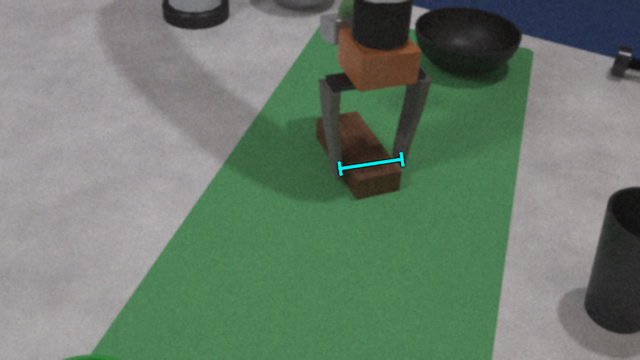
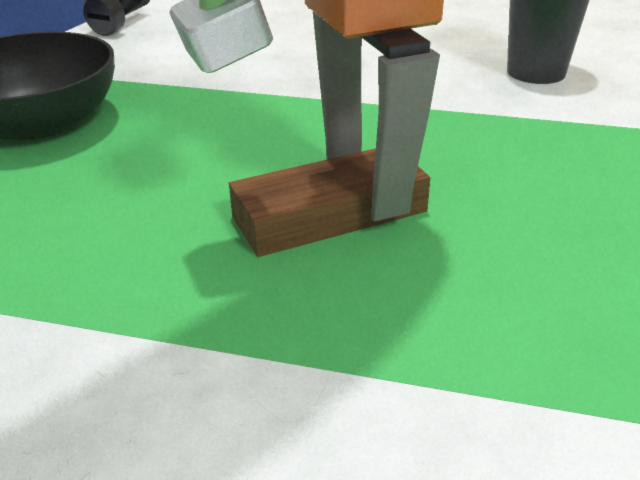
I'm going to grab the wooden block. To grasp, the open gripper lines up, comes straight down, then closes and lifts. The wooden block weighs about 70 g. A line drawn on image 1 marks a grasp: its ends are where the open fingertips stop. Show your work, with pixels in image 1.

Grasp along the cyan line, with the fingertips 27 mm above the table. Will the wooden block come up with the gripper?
Open fingertips: [340, 168] and [402, 159]
Way in: clear.
Between the pads: nothing. They close 2 mm short of it.
Answer: No.
